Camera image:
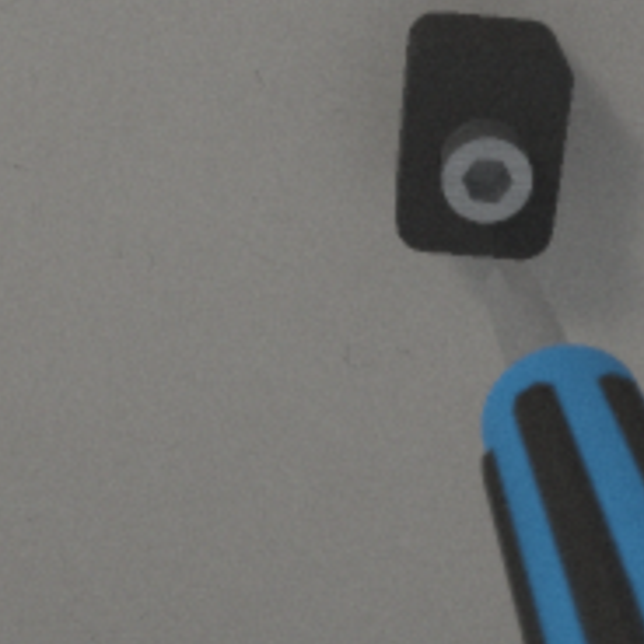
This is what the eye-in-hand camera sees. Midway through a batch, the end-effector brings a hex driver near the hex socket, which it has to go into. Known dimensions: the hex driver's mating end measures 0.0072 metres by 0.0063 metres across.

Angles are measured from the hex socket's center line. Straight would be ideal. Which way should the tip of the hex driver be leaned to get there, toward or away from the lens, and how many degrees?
Toward the lens, 2°

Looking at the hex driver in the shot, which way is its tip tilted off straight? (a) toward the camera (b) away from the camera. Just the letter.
b

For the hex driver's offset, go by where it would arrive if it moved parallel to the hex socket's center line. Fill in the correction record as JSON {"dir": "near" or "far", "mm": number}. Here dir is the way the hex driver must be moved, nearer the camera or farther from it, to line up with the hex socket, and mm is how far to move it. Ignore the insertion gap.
{"dir": "far", "mm": 1.2}

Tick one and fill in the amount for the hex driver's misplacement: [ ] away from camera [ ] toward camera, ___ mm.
Toward camera, 1.2 mm

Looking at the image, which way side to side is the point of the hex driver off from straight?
Left

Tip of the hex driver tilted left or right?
Left
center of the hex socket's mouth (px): [487, 180]
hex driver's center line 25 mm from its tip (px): [547, 381]
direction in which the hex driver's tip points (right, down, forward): [0.00, -0.45, 0.89]
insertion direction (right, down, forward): [0.08, -0.50, 0.86]
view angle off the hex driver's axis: 24 degrees
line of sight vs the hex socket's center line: 22 degrees
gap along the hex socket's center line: 38.4 mm
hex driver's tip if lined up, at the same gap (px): [508, 297]
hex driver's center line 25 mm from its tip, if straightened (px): [528, 394]
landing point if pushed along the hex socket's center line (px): [488, 172]
